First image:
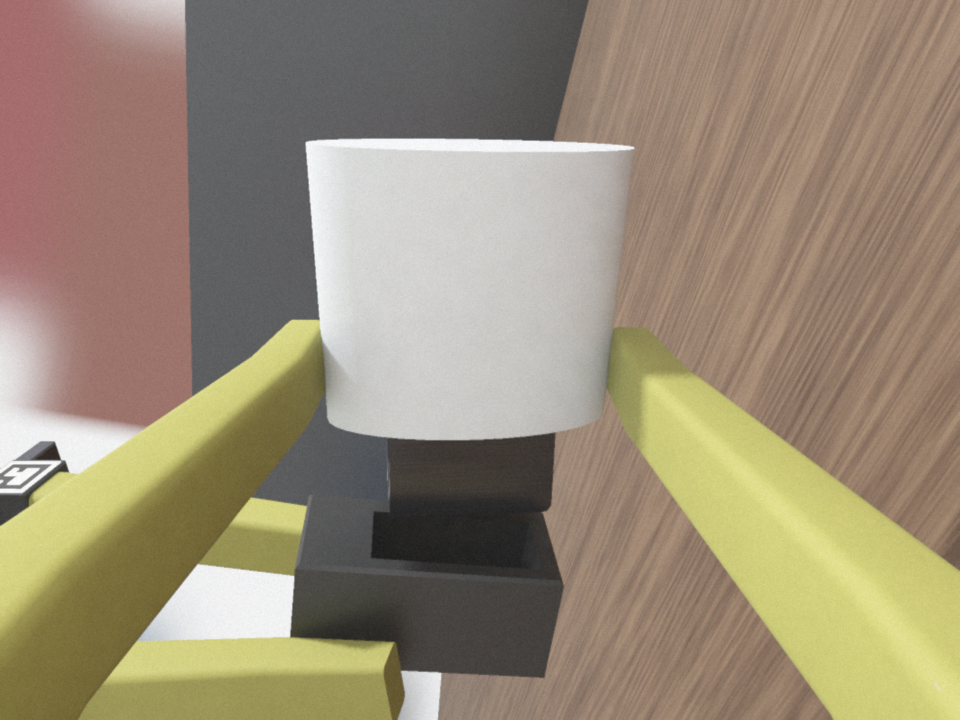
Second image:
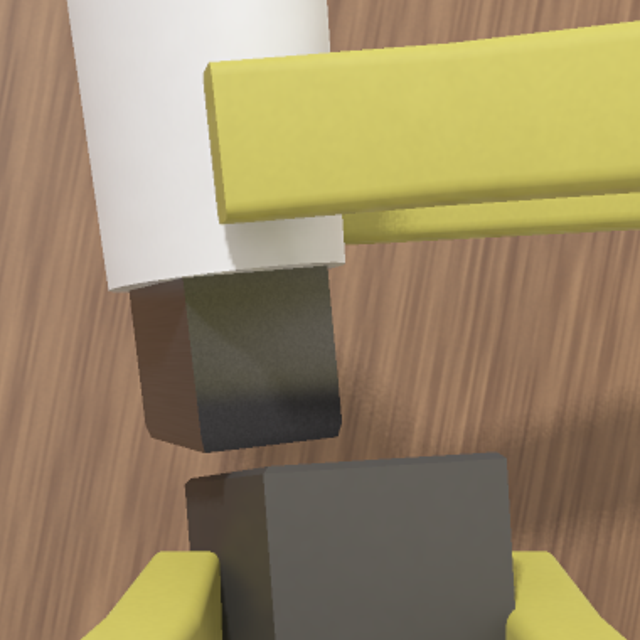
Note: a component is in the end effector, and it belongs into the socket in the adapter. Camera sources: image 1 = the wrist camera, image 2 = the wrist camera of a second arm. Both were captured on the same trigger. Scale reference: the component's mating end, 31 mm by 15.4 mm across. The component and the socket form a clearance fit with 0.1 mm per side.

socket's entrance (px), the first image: [454, 539]
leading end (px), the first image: [466, 497]
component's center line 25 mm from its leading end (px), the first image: [469, 379]
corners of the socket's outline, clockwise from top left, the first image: [373, 511], [528, 522], [540, 569], [370, 558]
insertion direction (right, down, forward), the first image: [-0.14, 0.92, 0.36]
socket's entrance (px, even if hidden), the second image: [321, 467]
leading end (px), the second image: [237, 437]
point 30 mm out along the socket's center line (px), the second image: [302, 203]
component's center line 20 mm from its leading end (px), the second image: [218, 259]
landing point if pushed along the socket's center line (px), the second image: [240, 473]
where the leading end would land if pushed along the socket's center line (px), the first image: [463, 514]

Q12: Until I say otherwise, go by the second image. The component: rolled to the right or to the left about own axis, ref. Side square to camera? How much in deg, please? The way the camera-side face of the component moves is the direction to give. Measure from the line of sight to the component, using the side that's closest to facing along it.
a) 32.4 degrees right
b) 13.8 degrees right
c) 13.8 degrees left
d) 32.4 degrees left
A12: b

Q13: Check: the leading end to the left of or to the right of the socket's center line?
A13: left

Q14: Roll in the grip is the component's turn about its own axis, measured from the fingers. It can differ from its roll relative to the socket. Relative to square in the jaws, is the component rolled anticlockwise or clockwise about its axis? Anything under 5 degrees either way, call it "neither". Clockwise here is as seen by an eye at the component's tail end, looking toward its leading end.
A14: anticlockwise

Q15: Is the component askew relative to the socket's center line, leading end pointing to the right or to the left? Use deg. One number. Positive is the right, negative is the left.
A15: 1.8

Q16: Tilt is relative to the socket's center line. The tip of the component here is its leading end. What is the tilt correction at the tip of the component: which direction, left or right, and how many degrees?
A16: Left, 1.8°

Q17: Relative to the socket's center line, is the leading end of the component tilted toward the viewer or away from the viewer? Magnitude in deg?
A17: 7.0 degrees away

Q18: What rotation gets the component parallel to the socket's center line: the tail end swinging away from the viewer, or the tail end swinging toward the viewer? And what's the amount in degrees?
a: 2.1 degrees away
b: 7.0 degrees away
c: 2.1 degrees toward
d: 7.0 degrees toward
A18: b

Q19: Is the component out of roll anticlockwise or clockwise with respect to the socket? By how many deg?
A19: 2.8 degrees anticlockwise

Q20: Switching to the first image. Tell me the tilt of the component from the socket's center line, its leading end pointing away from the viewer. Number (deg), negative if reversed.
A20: -2.3
